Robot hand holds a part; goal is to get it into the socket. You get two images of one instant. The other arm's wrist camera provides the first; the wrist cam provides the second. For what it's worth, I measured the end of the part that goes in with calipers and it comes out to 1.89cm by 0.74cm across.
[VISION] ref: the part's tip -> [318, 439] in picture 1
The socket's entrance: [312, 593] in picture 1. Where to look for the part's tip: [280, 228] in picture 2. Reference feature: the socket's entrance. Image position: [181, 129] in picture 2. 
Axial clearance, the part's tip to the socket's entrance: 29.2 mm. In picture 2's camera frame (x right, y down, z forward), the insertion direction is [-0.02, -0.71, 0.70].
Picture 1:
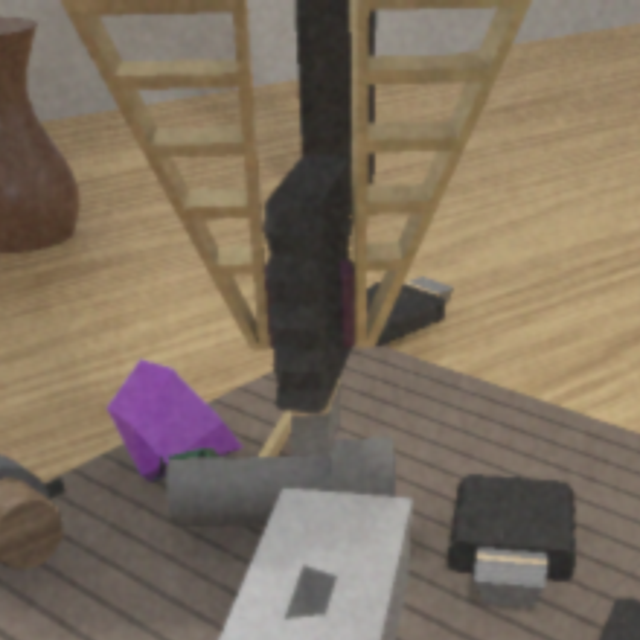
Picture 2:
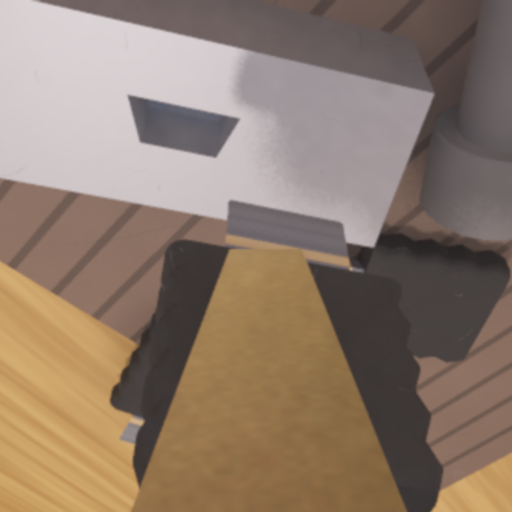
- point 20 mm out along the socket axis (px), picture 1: [309, 519]
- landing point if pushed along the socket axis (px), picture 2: [277, 142]
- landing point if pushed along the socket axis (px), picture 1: [322, 547]
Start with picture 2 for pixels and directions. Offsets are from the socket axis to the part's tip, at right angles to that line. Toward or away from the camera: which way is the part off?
Away from the camera
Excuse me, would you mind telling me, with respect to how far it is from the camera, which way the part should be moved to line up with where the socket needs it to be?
Nearer the camera
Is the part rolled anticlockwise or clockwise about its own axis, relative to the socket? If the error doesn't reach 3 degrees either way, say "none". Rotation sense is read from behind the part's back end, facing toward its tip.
none
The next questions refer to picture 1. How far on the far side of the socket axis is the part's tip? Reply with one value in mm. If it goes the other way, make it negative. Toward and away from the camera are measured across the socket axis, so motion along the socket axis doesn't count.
18.2
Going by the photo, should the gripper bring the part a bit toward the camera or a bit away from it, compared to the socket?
A bit toward the camera, 18.2 mm.
